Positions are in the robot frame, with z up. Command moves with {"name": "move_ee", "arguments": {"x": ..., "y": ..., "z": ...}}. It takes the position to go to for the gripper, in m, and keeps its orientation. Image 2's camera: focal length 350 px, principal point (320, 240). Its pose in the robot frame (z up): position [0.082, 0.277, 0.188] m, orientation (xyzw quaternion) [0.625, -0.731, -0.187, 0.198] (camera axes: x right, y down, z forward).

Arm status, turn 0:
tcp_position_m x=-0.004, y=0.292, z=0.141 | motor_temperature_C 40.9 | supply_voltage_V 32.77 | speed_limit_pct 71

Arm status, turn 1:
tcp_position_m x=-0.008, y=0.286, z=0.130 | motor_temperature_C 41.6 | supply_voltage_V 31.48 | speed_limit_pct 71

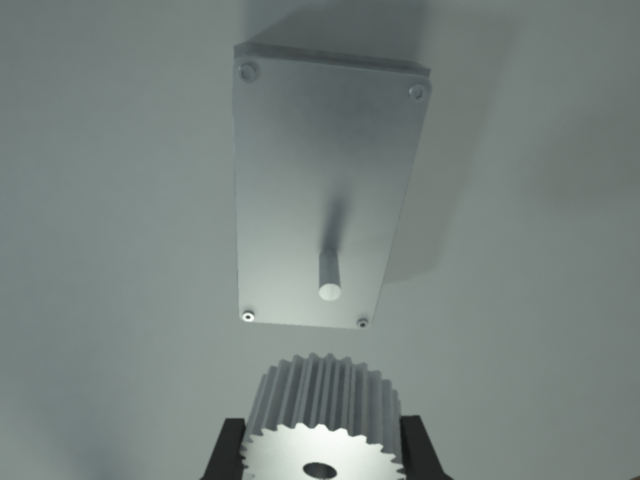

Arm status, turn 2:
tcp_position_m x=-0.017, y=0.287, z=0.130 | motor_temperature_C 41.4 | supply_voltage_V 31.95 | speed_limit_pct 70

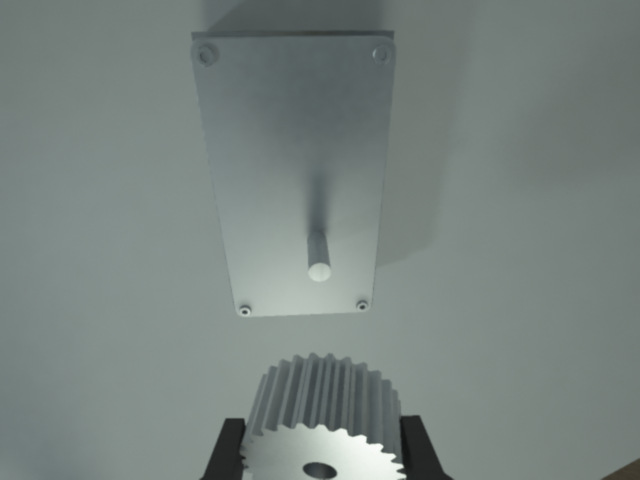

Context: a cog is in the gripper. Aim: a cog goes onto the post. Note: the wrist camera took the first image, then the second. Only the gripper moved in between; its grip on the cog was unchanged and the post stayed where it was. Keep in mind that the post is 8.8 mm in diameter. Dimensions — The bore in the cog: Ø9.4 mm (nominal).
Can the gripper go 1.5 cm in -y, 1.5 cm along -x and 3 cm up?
{"name": "move_ee", "arguments": {"x": -0.032, "y": 0.272, "z": 0.160}}

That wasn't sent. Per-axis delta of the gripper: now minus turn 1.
x=-0.009, y=0.001, z=0.000
